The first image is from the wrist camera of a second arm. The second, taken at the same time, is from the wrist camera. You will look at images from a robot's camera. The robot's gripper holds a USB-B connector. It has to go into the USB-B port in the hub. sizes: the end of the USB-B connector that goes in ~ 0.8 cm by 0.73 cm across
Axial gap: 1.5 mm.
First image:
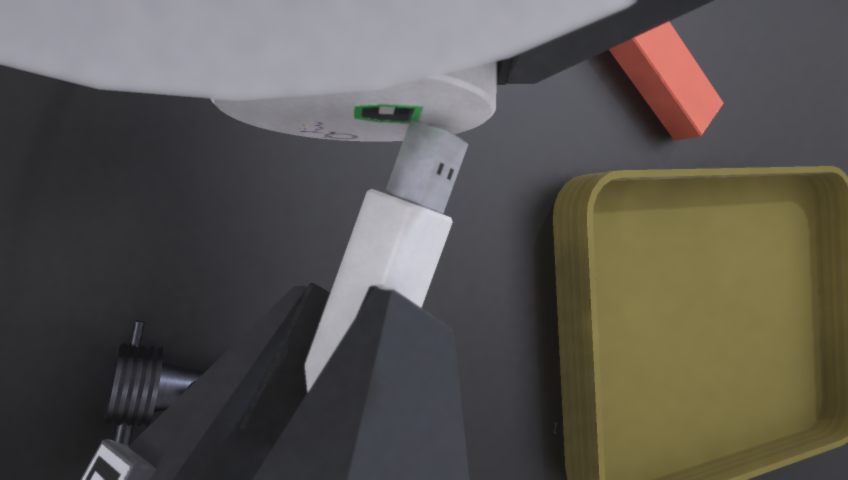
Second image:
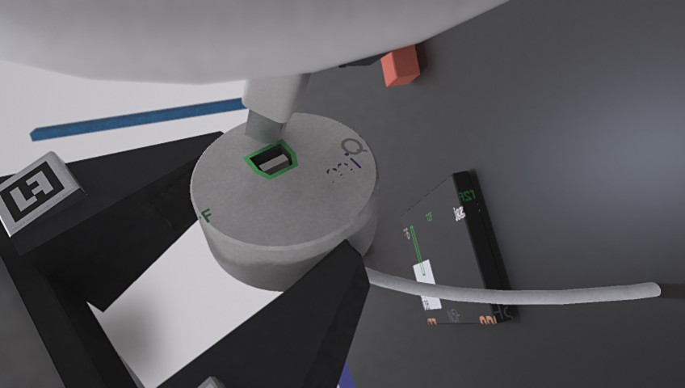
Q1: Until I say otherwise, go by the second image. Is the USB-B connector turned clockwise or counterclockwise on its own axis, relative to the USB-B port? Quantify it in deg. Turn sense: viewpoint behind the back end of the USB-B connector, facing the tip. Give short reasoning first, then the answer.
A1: Across its tip, its midline runs from [252, 123] to [280, 137]
Matched to the USB-B port, that would run from [258, 118] to [274, 142]
So it's rolled about 36° counterclockwise
Answer: 36° counterclockwise

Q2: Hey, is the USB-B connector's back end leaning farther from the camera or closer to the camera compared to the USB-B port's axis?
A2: Closer

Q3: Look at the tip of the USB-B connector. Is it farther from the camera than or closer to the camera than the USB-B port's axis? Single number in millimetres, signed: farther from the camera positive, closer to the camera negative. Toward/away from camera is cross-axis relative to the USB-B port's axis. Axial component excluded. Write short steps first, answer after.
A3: The second image: tip at [266, 130], USB-B port at [273, 160]
The first image: tip at [438, 130], USB-B port at [387, 113]
Let g be the gap along the axis, d the offset away from the second image's camera, and s the offset to the right in the second image
s ≈ -0.3 mm
In the second image it looks 7.1 mm out along the axis: 0.72 g + 0.69 d = 7.1
In the first image it looks 8.0 mm across the axis (right is positive): 0.9 d - 0.44 s = 8.0
Solving: g = 1.5 mm, d = 8.7 mm
Answer: +8.7
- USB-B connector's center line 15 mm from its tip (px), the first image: [405, 221]
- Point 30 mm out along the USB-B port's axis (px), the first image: [383, 316]
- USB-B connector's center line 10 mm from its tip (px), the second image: [272, 102]
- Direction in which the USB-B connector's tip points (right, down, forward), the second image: [-0.27, 0.50, 0.82]
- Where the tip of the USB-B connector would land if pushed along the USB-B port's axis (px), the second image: [267, 135]
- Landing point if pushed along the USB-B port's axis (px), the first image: [438, 121]

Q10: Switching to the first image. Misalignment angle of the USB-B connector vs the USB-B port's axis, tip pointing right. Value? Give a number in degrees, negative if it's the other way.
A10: +19

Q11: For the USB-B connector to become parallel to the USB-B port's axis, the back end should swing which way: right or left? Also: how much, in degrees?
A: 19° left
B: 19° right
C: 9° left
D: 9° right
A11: B
